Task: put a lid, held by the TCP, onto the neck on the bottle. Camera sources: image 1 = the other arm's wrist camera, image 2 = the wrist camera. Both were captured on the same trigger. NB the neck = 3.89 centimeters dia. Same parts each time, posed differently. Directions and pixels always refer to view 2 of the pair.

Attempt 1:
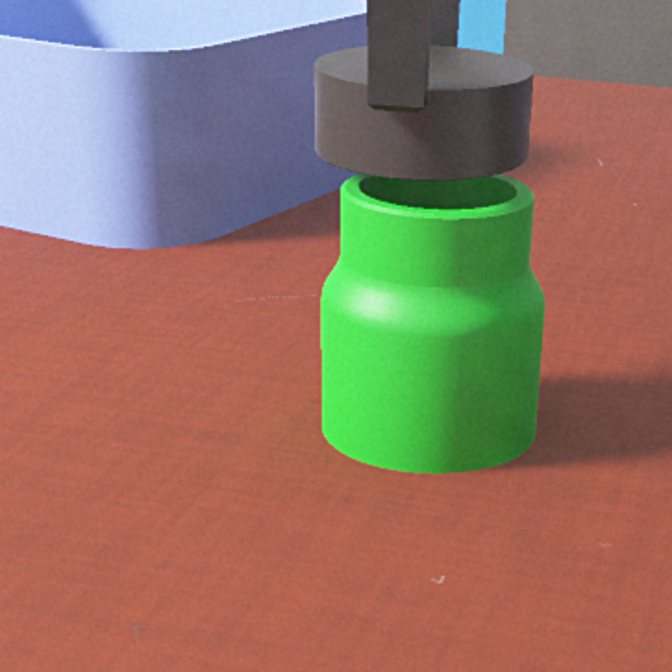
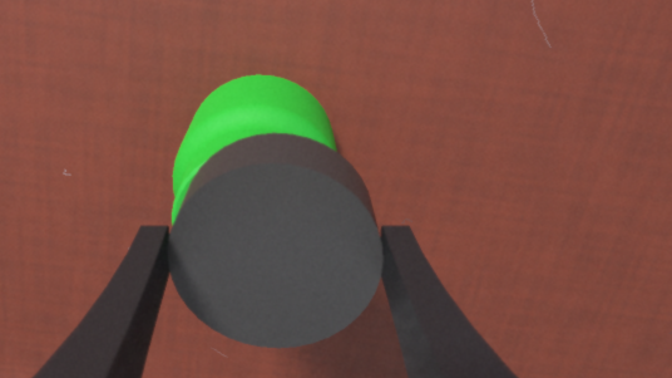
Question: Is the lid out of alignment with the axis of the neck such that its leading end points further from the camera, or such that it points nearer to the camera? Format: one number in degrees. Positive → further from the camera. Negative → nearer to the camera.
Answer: 0
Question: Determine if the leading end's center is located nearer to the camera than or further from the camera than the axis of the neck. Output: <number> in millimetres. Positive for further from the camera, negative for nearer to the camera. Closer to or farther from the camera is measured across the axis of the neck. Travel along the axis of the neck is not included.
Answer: -5
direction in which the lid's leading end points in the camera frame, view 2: [0.04, -0.39, 0.92]

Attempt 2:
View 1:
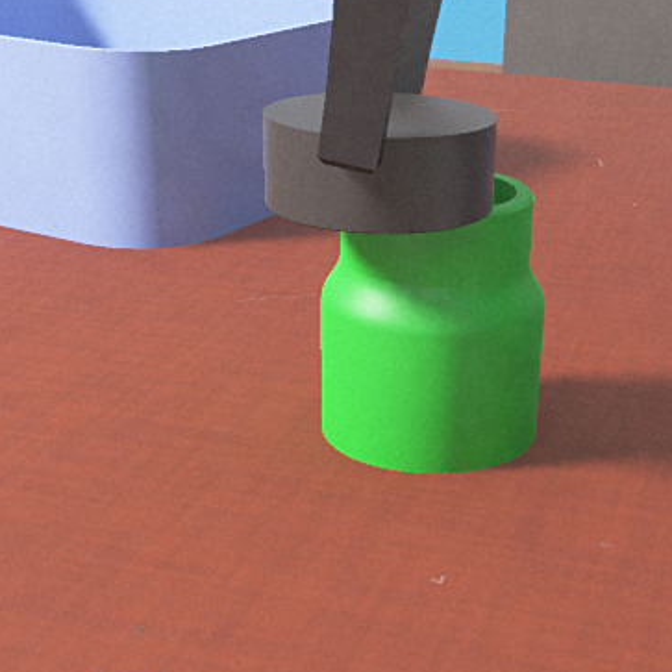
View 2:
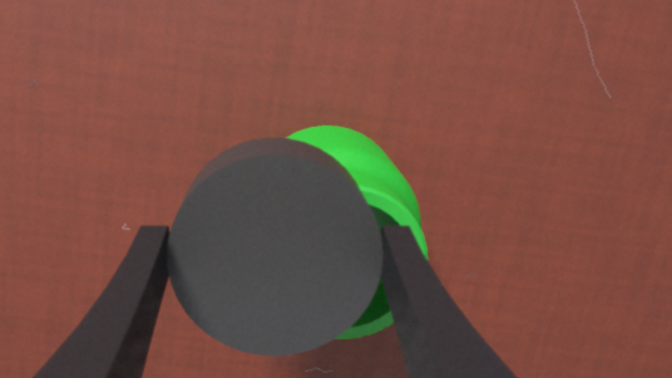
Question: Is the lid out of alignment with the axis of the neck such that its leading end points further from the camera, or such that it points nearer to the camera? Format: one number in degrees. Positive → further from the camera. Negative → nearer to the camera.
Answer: 0
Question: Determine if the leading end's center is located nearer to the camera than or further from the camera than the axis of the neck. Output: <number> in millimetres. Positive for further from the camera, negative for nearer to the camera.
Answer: -12
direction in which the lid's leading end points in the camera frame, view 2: [-0.02, -0.24, 0.97]

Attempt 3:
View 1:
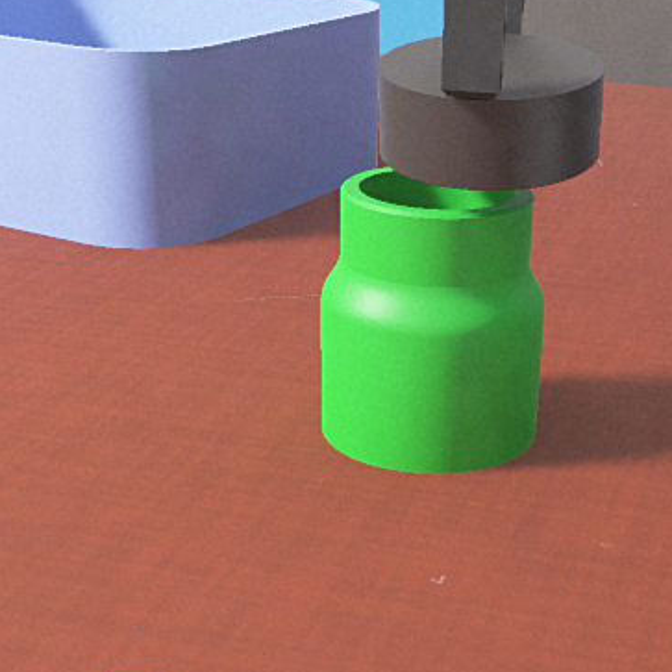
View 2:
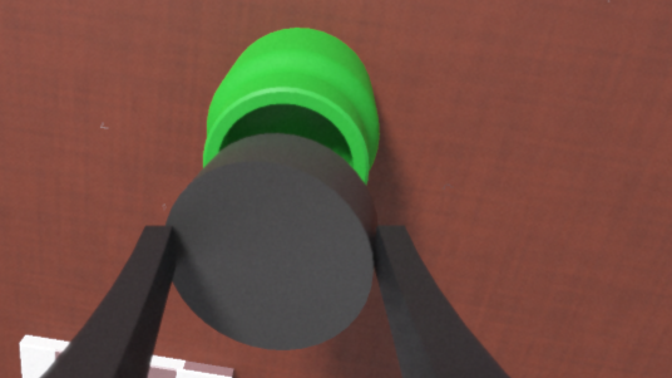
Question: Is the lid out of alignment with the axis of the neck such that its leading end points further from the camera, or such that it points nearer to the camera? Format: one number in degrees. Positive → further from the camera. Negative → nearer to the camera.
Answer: 0
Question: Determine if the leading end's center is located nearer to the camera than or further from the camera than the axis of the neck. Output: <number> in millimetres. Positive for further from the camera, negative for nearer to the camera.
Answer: 10
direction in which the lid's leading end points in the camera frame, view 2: [0.22, -0.36, 0.91]

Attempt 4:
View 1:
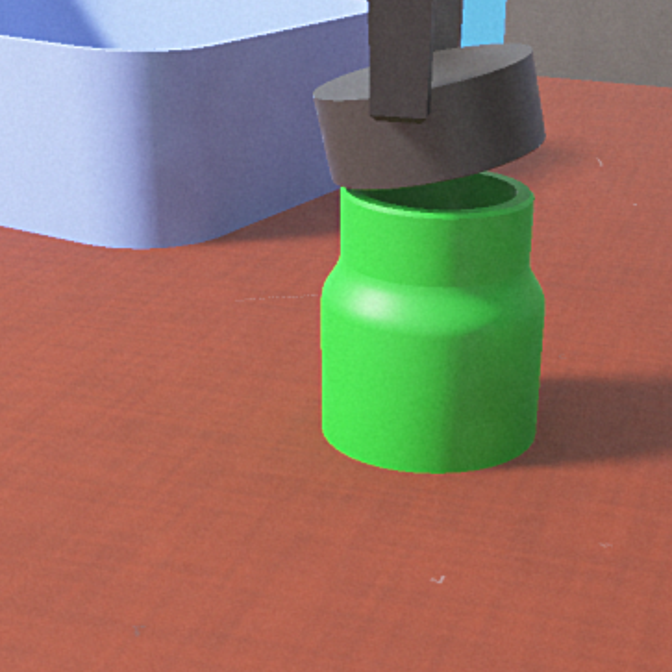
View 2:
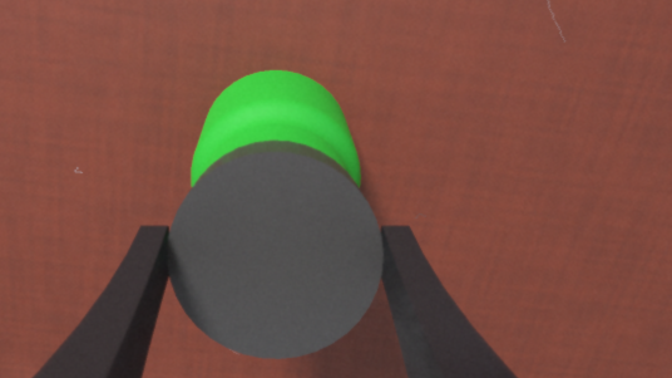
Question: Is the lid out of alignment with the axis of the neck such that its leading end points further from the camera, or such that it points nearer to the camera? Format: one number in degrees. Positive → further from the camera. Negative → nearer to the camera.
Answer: 13
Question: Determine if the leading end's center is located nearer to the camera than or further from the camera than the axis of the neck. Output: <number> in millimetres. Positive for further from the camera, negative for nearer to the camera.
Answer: 0
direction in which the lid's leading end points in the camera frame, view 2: [0.01, -0.17, 0.98]

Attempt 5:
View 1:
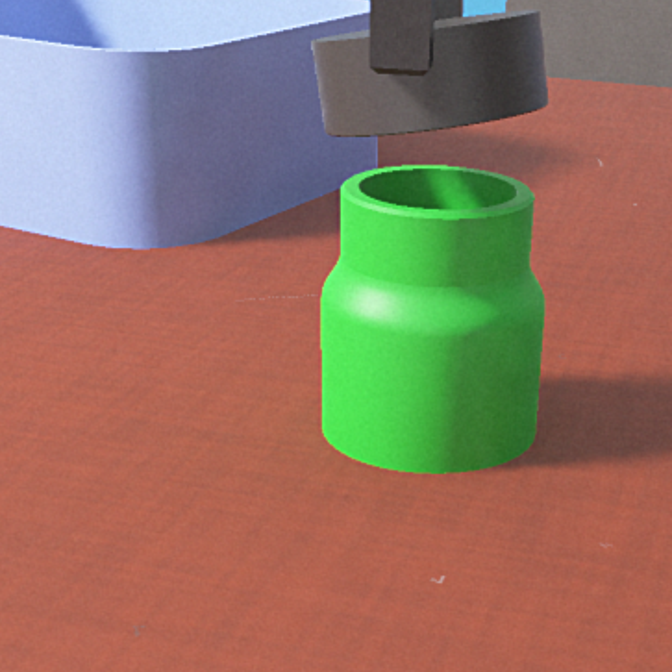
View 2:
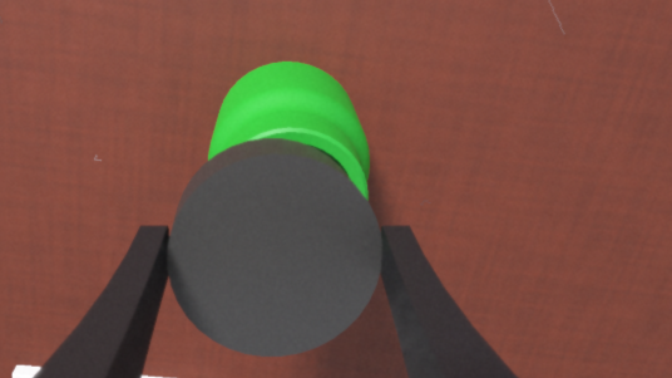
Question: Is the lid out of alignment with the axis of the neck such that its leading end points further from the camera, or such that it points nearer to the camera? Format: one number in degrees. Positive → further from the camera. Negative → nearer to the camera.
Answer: 10
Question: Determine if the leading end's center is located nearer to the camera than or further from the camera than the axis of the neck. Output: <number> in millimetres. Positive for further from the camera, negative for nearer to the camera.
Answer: 0
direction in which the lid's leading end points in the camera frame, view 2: [-0.09, -0.23, 0.97]
